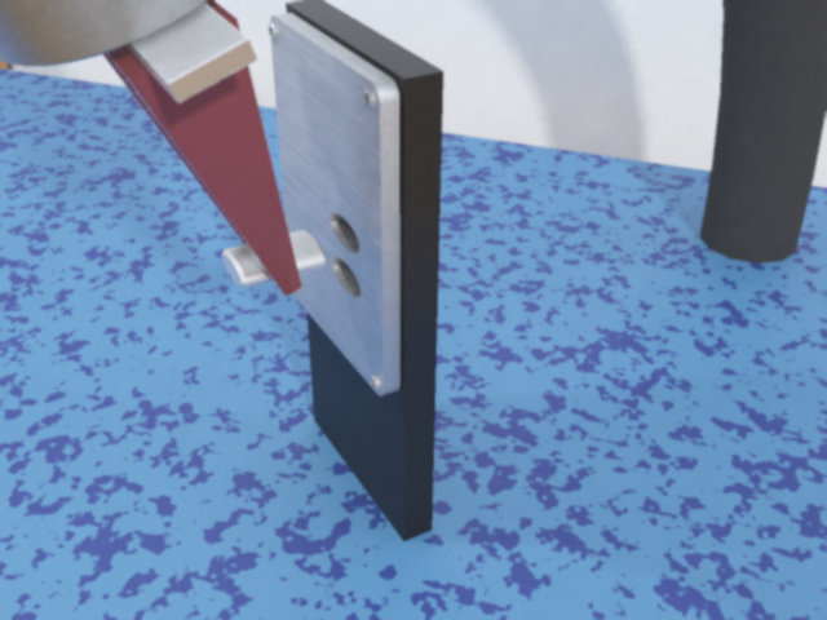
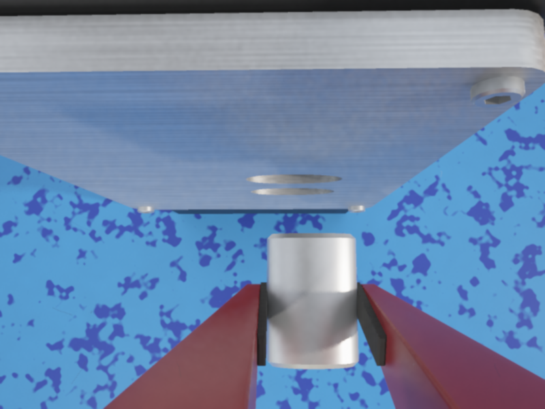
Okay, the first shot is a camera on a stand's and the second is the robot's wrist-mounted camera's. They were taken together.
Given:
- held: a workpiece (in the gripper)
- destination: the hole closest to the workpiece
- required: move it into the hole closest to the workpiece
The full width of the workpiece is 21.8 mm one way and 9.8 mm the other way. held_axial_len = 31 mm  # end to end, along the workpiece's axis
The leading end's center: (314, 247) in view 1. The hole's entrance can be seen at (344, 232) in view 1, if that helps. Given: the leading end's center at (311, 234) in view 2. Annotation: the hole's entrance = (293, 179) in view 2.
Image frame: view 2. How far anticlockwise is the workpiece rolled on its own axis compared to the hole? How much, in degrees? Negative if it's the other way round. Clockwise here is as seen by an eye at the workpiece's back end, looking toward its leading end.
-1

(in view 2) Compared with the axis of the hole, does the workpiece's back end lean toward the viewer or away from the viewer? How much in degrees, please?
0 degrees

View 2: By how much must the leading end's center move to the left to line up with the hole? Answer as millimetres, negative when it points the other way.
+4

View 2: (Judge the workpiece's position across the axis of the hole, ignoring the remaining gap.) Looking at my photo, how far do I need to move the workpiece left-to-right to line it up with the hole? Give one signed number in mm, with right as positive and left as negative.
-4 mm

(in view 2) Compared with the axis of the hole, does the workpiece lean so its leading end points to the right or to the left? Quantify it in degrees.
0 degrees
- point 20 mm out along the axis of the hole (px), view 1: (293, 246)
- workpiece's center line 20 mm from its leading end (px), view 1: (262, 261)
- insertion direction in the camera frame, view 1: [0.87, -0.28, 0.40]
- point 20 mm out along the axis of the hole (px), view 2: (294, 259)
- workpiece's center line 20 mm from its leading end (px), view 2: (312, 317)
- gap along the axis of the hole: 14 mm
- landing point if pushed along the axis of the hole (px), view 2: (310, 179)
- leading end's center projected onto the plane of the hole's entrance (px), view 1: (349, 238)
